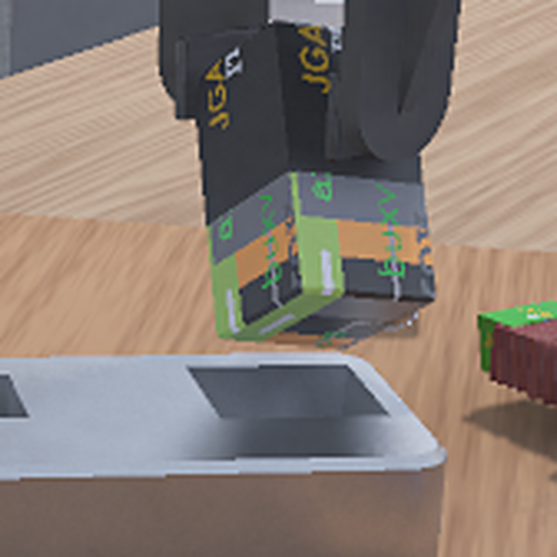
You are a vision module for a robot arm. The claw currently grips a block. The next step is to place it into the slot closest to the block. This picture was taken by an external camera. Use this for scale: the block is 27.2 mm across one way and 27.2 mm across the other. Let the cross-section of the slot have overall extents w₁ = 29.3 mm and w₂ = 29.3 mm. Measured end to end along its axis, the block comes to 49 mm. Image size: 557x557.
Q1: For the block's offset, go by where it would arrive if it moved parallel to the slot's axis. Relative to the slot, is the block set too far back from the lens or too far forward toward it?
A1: Too far back from the lens, 3.6 mm.

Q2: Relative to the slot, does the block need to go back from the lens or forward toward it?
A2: Forward toward the lens, 3.6 mm.

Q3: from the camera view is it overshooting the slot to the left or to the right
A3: to the right

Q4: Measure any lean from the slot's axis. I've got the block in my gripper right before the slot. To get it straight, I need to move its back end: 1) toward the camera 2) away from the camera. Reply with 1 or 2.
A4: 1

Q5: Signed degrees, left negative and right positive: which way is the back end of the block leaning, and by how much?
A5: -9.6°

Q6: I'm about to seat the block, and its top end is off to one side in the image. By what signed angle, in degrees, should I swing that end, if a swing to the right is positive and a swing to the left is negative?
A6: 9.6°

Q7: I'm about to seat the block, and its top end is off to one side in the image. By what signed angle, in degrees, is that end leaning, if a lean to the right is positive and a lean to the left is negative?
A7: -9.6°
